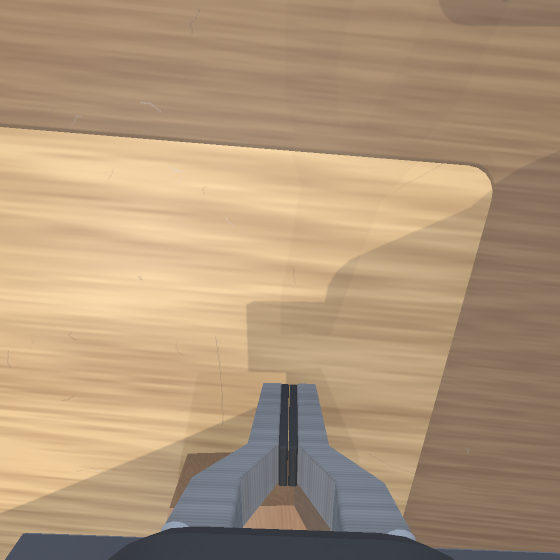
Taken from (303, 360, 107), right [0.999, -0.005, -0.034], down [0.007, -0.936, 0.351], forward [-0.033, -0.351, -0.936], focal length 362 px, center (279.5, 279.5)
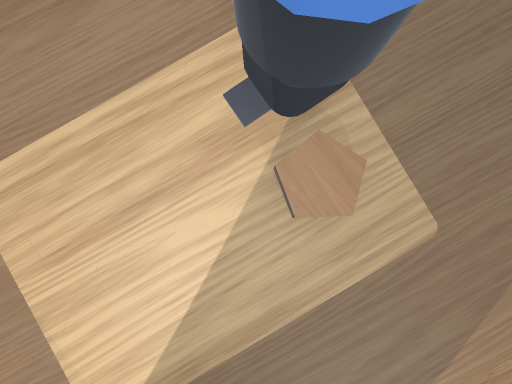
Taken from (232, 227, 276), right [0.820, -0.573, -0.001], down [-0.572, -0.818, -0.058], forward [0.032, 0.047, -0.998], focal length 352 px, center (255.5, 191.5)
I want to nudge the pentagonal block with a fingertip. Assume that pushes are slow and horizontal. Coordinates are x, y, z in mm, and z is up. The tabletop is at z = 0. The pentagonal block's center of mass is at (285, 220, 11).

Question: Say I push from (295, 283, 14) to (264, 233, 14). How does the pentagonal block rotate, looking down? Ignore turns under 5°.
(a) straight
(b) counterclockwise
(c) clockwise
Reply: b
